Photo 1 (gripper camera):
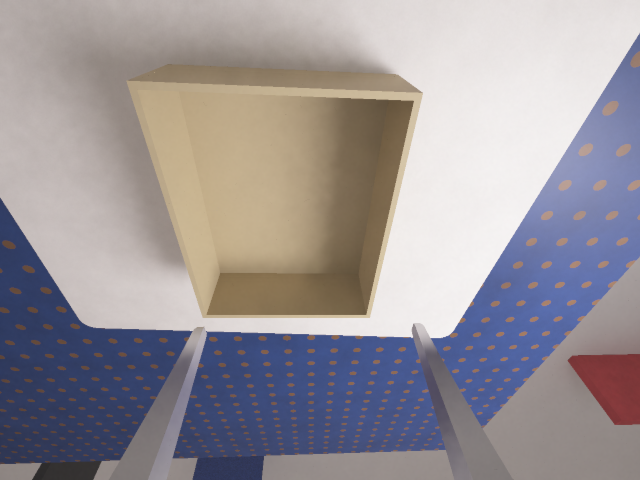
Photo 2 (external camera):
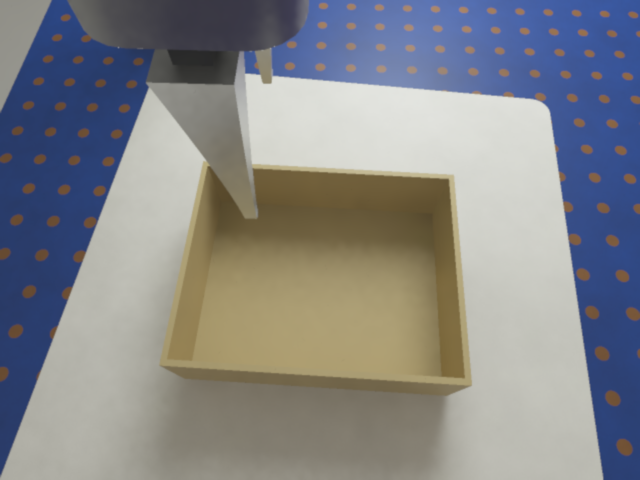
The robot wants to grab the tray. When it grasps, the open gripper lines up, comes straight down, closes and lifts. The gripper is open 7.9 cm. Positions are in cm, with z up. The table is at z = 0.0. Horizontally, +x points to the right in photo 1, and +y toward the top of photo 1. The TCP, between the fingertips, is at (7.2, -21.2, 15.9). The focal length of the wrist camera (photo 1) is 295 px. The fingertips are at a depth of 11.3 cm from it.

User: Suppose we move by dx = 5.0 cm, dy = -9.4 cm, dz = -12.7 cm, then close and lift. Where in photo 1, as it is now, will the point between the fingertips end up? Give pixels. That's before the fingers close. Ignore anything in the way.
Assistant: (365, 270)

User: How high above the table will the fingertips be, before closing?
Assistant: 3.2 cm

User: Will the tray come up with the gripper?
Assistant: Yes

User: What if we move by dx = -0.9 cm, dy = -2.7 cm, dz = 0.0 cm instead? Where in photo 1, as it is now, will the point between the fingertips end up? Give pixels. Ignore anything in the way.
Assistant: (291, 365)

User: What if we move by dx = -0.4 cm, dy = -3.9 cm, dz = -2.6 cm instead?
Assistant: (304, 332)

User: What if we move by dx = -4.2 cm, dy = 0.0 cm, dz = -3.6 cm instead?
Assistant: (220, 266)

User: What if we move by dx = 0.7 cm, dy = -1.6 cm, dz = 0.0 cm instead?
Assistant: (326, 349)

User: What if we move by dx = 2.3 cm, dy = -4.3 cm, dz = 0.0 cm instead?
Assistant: (360, 381)

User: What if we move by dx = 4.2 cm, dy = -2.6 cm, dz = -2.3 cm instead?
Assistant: (394, 317)

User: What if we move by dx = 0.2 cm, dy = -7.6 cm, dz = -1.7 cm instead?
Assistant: (316, 381)

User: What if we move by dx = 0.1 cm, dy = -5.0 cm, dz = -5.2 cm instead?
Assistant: (312, 304)
